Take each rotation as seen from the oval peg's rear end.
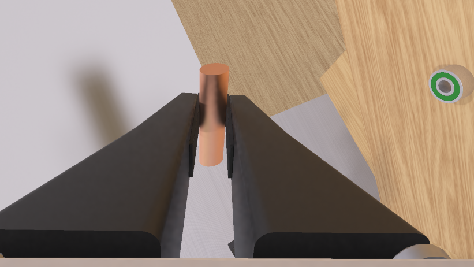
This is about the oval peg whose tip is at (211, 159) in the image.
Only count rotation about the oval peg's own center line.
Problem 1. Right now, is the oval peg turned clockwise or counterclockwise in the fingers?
counterclockwise
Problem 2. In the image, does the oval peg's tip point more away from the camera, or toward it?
away
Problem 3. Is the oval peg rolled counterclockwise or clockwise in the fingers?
counterclockwise
